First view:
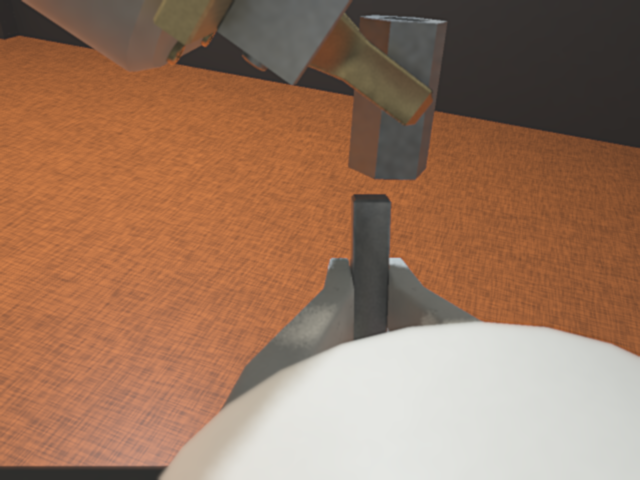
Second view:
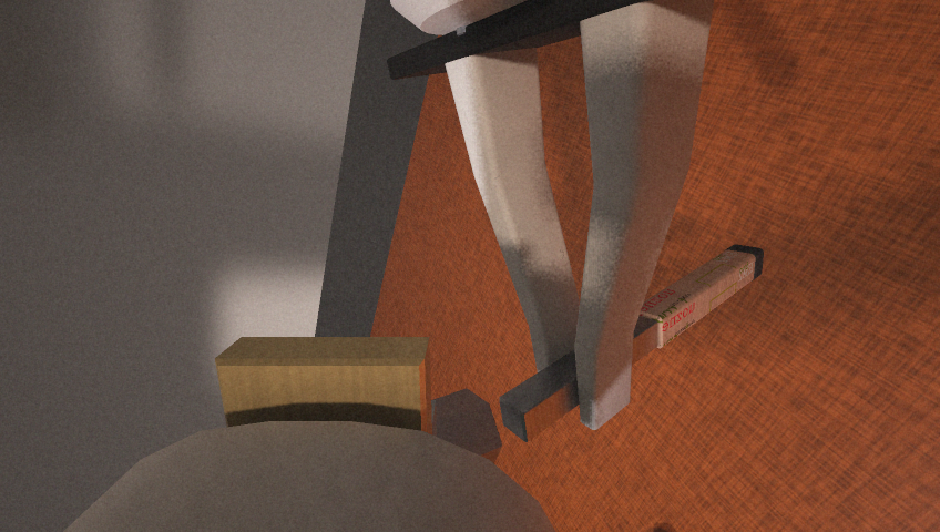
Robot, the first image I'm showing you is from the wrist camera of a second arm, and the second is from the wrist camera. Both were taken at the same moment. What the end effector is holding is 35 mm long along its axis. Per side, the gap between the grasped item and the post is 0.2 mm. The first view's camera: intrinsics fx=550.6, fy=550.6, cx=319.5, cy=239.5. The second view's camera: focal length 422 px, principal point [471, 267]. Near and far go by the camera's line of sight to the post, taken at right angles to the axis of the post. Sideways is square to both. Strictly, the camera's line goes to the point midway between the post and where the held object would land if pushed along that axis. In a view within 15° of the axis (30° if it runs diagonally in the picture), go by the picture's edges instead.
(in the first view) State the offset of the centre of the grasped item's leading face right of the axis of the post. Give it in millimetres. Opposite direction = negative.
3.9

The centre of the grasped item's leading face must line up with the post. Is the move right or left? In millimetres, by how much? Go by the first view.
Left, 3.9 mm

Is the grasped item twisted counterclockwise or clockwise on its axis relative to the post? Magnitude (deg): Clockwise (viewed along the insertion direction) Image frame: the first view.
Clockwise, 24°

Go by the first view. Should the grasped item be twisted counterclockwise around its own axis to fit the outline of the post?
Yes

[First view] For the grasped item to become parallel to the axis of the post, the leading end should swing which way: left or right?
Right

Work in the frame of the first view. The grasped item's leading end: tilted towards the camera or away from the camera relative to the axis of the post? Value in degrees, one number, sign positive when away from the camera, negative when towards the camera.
10

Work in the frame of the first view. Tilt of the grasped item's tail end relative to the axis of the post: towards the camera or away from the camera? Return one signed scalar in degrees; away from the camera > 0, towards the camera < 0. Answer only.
-10
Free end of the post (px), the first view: [370, 196]
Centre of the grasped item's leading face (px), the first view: [387, 168]
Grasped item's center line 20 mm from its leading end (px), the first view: [396, 87]
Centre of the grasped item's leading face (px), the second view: [480, 426]
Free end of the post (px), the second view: [511, 420]
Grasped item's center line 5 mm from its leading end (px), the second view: [463, 433]
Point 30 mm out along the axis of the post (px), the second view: [408, 491]
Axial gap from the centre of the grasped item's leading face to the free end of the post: 7.1 mm
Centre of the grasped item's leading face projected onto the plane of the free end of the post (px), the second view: [501, 412]
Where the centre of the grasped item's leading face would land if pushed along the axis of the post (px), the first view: [386, 196]

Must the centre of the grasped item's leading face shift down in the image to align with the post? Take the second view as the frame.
Yes

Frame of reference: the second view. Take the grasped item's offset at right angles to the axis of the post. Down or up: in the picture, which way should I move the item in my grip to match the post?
down
